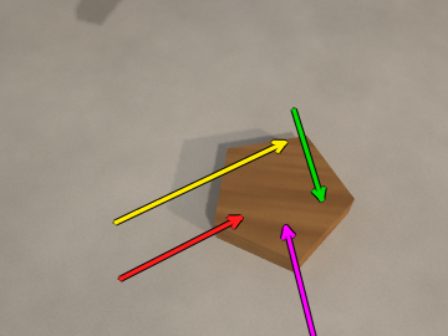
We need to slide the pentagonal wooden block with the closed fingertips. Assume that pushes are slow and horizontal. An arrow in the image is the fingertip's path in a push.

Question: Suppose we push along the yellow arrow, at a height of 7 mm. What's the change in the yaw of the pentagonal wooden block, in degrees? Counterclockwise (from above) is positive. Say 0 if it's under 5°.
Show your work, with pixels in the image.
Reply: The push goes from (115, 222) to (284, 142).
In the image, it goes mostly right.
The center of mass is at (279, 198).
The push's line passes above the center of mass.
Pushing right, above the center of mass, turns it clockwise.
Answer: -46
